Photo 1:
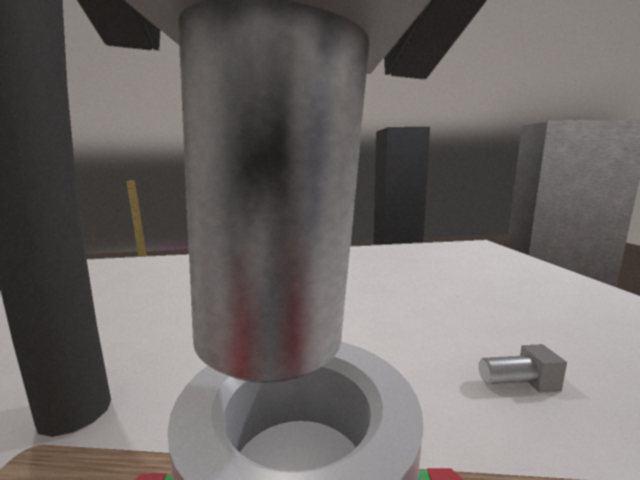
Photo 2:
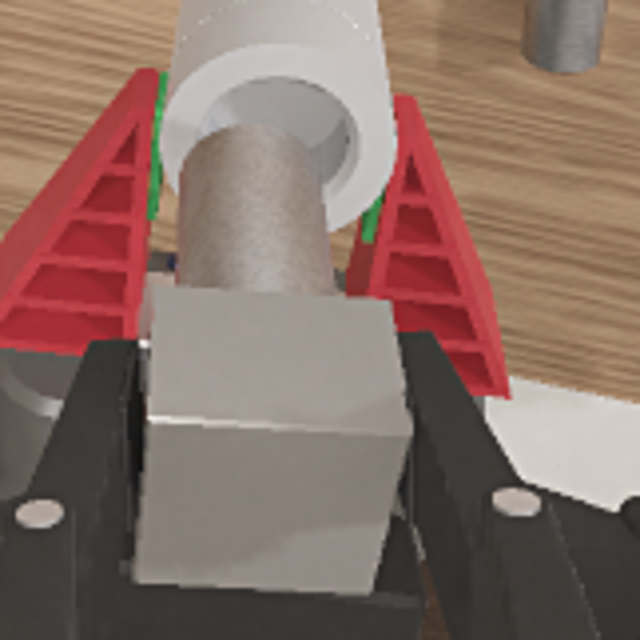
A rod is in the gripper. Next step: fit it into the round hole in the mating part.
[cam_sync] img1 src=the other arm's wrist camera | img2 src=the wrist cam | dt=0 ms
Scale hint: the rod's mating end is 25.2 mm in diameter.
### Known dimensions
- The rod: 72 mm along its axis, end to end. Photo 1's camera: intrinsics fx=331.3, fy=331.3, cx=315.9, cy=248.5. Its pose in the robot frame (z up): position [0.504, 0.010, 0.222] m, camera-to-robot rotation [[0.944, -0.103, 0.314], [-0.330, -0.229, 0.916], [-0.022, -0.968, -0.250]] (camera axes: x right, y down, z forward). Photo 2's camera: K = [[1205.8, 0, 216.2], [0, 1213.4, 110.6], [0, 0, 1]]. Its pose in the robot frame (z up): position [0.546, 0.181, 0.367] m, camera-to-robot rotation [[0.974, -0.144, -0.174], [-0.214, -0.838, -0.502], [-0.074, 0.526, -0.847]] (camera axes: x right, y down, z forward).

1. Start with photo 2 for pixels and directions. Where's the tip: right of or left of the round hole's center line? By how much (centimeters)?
0.50 cm left
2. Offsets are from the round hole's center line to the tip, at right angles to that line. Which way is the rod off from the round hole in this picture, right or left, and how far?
Left, 5.0 mm
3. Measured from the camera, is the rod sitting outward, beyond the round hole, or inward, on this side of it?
Inward
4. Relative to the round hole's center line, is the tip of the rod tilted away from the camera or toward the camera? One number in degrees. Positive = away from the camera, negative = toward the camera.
-2
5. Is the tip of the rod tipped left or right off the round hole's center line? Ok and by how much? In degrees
3 degrees left
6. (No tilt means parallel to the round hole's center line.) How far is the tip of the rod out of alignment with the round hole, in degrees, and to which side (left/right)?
3 degrees, left
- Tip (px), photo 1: x=269, y=343
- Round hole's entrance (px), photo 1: x=298, y=397
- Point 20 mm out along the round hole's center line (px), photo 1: x=297, y=295
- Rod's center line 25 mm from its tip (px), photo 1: x=273, y=202
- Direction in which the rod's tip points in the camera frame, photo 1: [-0.06, 0.96, 0.28]
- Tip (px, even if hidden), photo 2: x=249, y=175
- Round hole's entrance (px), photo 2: x=277, y=148
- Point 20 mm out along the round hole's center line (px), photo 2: x=277, y=212
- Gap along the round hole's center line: 1.08 cm
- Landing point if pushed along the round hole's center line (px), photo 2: x=250, y=142
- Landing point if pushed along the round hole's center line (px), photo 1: x=270, y=395
